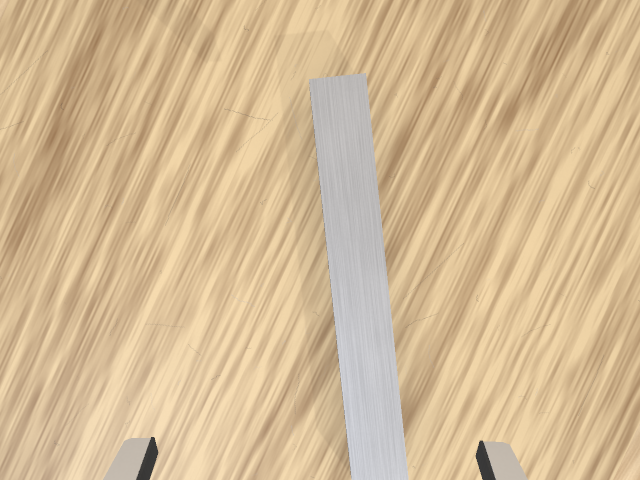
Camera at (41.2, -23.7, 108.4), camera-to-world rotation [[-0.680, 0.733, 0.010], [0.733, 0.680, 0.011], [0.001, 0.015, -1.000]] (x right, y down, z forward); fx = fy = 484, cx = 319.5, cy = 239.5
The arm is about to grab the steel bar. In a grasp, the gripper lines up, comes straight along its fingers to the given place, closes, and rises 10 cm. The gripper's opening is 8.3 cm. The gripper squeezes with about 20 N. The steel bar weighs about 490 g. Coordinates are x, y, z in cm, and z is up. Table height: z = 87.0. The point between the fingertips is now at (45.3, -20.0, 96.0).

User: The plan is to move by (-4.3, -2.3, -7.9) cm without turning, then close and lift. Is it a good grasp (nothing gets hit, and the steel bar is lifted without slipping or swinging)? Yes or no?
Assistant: Yes

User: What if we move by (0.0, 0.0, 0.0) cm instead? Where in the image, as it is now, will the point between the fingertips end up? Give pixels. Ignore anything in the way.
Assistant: (316, 445)

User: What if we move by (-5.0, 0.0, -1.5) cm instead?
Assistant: (435, 297)

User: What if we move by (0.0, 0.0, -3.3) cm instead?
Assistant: (317, 401)
